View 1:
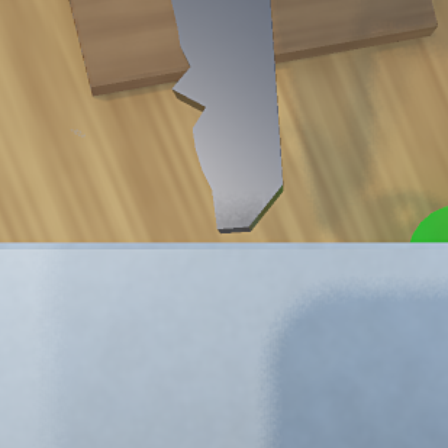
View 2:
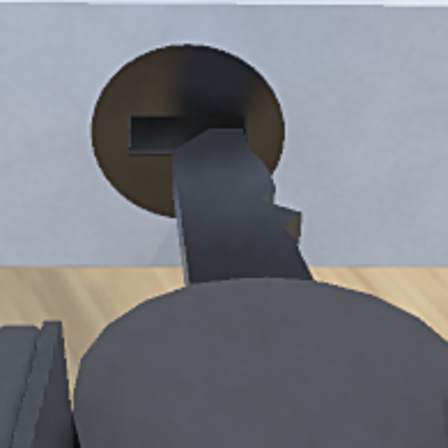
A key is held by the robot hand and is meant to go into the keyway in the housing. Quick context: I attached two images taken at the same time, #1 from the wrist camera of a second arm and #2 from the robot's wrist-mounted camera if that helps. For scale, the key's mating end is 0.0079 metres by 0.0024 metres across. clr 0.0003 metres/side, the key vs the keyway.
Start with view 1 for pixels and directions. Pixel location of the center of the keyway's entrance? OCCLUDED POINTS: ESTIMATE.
(268, 254)
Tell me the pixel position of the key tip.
(234, 230)
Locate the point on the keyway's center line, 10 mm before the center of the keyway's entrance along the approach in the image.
(268, 123)
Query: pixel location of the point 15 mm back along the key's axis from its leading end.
(221, 36)
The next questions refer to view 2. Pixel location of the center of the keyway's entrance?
(188, 135)
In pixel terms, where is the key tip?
(225, 143)
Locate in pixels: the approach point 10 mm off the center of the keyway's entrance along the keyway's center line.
(189, 206)
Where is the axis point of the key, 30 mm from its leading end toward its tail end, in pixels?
(278, 428)
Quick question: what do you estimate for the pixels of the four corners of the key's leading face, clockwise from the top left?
(209, 128), (242, 128), (241, 158), (208, 158)
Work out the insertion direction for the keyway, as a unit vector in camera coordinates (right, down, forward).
[-0.04, -0.60, 0.80]
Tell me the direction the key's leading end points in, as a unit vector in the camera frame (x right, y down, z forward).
[-0.11, -0.64, 0.76]
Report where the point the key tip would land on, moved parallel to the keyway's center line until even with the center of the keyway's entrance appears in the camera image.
(224, 131)
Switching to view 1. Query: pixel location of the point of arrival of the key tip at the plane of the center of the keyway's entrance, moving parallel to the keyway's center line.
(234, 254)
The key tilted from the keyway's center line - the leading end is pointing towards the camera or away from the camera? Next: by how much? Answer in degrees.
Towards, 3 degrees
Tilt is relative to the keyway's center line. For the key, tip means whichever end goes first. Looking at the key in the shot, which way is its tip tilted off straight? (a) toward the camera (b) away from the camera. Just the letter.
a
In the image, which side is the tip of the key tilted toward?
Right
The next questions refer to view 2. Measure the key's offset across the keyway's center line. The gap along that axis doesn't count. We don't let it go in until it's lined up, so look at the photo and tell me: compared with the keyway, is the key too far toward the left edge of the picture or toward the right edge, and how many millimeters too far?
Toward the right edge, 2.6 mm
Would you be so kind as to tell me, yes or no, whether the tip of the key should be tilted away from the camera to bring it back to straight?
Yes
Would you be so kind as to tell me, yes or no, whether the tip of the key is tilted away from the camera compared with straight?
No
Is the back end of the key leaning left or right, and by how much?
Right, 4°
